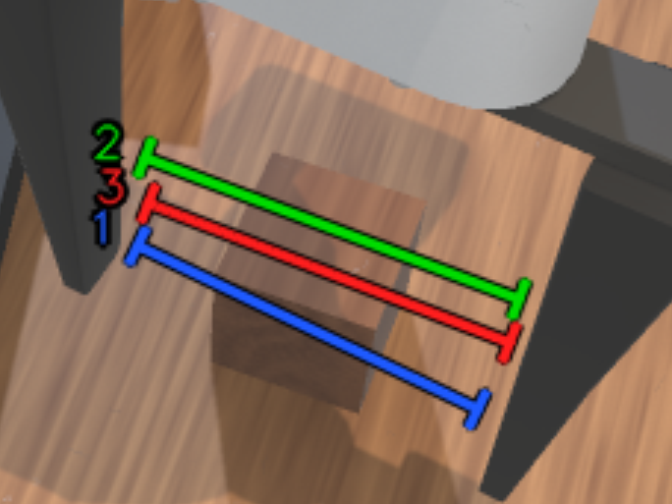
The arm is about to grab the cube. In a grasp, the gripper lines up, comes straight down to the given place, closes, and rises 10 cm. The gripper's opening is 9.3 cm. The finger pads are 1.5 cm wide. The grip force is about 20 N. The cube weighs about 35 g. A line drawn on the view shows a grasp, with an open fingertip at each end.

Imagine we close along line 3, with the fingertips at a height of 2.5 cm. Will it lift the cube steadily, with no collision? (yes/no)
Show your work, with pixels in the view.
Open fingertips: (148, 203) and (509, 342)
Way in: clear.
The fingers overlap it by 1.3 cm from their tips.
Width at the pads: 3.9 cm
Once gripped, the pads press on it head-on.
Weight: about 35 g
Center of mass: (315, 283), 0.0 cm horizontally from the middle of where it's gripped
The pads can hold that.
Answer: yes
